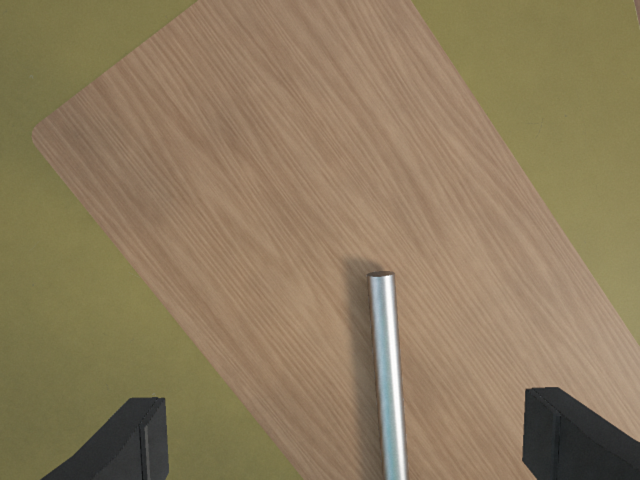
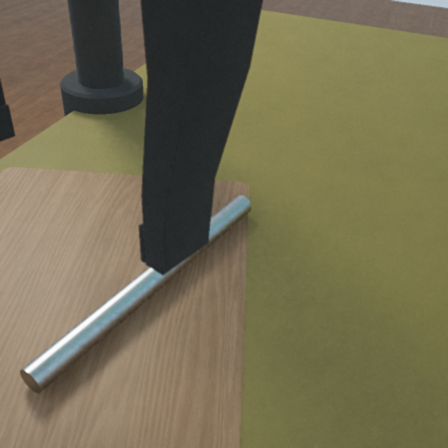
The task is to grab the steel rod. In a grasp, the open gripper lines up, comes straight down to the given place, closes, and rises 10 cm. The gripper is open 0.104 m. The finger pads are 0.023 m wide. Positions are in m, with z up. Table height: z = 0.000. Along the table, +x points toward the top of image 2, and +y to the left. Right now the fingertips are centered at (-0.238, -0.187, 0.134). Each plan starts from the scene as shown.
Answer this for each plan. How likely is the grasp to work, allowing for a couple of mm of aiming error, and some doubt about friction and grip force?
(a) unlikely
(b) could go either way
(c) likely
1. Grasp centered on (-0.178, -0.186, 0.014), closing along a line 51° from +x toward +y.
a
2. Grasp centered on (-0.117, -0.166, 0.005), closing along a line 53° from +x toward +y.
a
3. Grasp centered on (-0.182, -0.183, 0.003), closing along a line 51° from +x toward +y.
c
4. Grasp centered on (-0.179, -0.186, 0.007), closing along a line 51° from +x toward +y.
b
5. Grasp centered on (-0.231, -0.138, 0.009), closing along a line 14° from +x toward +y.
a
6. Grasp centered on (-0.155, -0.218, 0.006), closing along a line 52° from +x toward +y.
c
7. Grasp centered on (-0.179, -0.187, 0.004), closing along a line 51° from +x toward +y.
c
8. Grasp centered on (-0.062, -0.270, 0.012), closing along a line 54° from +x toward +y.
a
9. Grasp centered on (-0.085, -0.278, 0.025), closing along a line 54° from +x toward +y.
a
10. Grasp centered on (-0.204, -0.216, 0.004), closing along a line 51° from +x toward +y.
c
